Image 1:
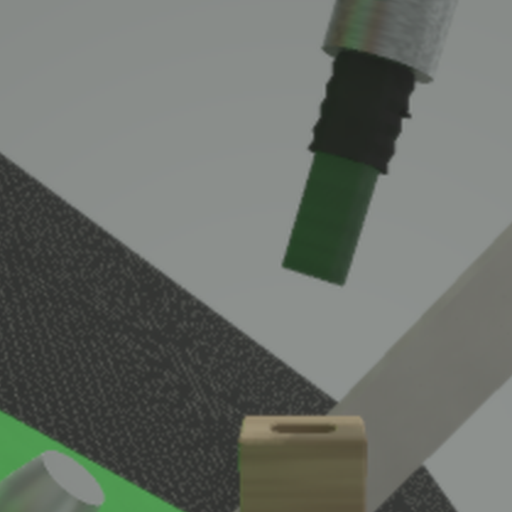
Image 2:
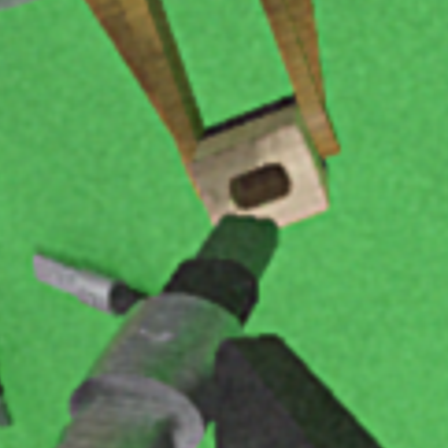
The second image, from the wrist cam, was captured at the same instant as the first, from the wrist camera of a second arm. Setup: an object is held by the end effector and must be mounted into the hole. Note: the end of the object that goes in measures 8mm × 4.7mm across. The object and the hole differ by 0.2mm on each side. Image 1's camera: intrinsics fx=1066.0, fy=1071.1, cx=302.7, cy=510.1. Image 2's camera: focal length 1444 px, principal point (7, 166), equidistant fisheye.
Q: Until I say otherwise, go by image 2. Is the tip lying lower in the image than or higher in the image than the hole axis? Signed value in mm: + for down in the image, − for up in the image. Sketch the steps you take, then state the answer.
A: Tip at (249, 231), hole at (260, 186)
Gap along the axis ≈ 18.9 mm
Pushed straight in, it lands at (254, 196)
Its miss has a component of 10.0 px down in the image
Scale that way ≈ 7.22 px/mm
Offset = 10.0 / 7.22 = 1.4 mm
Answer: 1.4
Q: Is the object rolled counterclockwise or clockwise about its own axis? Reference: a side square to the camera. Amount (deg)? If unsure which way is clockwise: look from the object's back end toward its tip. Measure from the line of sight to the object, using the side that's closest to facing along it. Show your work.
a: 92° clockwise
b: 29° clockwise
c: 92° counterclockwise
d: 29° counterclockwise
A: Across its tip, its midline runs from (220, 228) to (279, 234)
Square to the camera, that would run from (223, 215) to (276, 247)
So it's rolled about 29° counterclockwise
Answer: d
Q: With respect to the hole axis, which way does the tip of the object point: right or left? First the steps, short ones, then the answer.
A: Tip at (249, 231)
30 mm back along its center line: (172, 357)
If it were straight, that would be at (238, 303)
The difference has a component of 64.2 px left
At about 9.57 px/mm, that's 64.2 / 9.57 = 6.7 mm
Its back end leans asin(6.7 / 30) = 13° that way, so its tip points right
Answer: Right
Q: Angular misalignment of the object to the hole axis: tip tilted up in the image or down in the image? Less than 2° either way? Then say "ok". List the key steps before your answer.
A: Tip at (249, 231)
30 mm back along its center line: (172, 357)
If it were straight, that would be at (238, 303)
The difference has a component of 61.5 px down in the image
At about 9.1 px/mm, that's 61.5 / 9.1 = 6.8 mm
Its back end leans asin(6.8 / 30) = 13° that way, so its tip points up in the image
Answer: Up
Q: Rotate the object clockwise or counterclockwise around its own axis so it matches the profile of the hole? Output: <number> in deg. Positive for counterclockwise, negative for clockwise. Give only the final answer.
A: 22
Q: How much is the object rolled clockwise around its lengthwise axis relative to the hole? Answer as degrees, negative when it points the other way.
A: 22
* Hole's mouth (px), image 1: (303, 427)
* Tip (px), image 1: (312, 277)
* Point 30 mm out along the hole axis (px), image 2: (252, 244)
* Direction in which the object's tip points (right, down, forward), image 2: [0.41, -0.41, 0.82]
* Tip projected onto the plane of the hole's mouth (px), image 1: (312, 425)
